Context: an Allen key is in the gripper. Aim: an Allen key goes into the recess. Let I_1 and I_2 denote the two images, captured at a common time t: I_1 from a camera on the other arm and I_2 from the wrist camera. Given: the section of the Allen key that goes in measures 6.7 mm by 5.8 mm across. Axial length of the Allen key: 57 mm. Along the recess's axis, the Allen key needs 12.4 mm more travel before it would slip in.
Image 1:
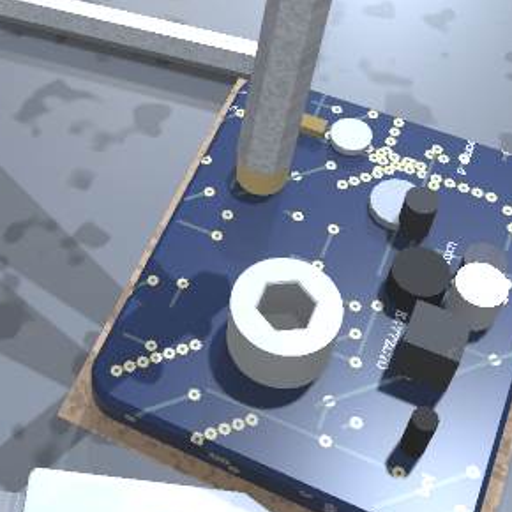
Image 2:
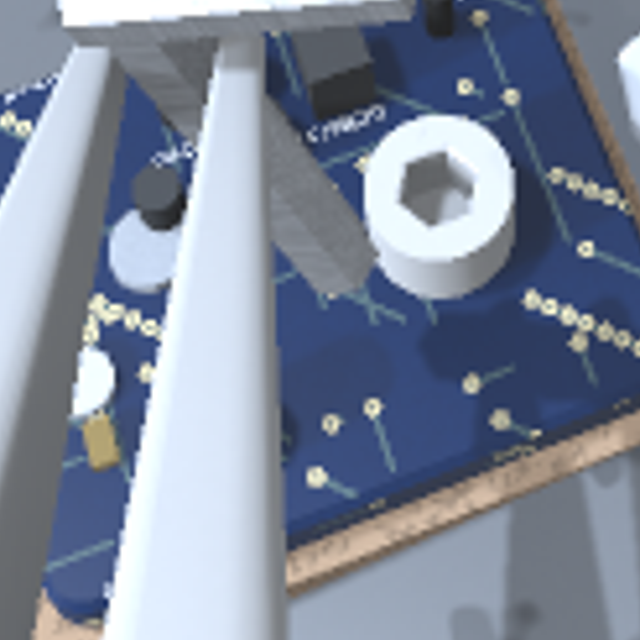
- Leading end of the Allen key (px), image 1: (263, 159)
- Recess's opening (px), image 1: (286, 305)
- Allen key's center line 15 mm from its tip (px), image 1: (284, 62)
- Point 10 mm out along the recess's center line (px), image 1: (294, 263)
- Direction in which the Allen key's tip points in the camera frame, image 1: [-0.03, 0.73, 0.68]
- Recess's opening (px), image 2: (438, 186)
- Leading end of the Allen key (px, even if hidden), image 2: (341, 259)
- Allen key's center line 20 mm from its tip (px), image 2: (273, 173)
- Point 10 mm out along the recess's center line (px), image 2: (433, 139)
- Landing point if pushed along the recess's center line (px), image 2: (352, 313)
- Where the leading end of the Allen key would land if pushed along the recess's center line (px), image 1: (255, 215)
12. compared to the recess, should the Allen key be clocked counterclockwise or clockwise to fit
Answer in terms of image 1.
counterclockwise
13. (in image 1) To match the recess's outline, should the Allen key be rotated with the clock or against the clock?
against
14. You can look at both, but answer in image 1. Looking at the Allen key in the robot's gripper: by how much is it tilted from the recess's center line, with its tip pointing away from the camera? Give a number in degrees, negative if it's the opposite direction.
-11
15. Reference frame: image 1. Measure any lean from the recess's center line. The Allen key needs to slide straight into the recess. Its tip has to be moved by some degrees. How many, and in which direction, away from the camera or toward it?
11 degrees, away from the camera.
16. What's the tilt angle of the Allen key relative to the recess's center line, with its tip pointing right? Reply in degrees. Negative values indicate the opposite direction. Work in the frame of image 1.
-4
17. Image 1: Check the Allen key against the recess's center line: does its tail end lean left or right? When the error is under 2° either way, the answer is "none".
Right
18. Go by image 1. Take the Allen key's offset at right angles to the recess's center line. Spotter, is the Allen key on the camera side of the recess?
No
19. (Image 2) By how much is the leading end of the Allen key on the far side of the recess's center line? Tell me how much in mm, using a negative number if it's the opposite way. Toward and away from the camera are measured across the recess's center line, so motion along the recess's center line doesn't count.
-10
